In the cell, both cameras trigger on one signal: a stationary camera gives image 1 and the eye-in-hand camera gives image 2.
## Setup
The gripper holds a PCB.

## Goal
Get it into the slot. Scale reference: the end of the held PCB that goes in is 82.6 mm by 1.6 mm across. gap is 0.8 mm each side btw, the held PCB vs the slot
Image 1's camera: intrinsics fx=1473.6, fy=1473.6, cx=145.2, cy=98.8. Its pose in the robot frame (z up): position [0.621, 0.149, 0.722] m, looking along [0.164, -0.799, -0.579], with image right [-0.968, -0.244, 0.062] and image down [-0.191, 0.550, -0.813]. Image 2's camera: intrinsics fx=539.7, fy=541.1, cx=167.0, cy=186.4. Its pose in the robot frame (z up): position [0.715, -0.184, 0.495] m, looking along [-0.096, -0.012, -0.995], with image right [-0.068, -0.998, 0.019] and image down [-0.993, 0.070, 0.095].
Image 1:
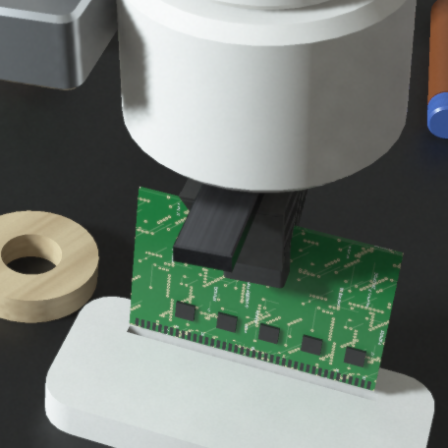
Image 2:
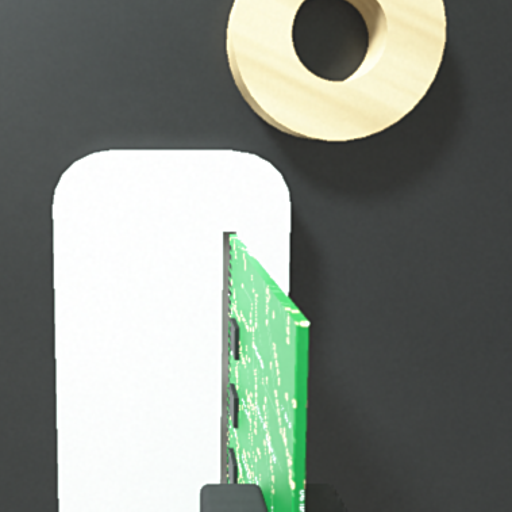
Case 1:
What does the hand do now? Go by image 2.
It's lined up and straight, so guide it straight in.
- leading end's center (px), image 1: x=249, y=355
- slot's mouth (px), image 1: x=250, y=362
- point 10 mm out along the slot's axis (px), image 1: x=253, y=340
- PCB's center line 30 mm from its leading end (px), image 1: x=259, y=287
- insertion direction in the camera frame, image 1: [-0.06, 0.81, 0.58]
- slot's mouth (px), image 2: x=227, y=410
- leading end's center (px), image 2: x=231, y=413
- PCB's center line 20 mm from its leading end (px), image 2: x=245, y=466
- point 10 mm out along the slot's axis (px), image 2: x=233, y=433
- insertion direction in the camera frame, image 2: [-0.02, -0.10, 1.00]
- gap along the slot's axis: 2.5 mm
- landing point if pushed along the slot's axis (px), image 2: x=229, y=407
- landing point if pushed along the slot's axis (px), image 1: x=249, y=361
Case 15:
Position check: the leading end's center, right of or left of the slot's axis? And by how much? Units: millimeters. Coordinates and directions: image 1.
left, 0.4 mm
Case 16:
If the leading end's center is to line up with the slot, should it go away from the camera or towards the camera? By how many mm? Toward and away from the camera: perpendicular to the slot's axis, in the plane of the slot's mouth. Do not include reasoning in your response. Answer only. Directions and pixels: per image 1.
towards, 0.5 mm
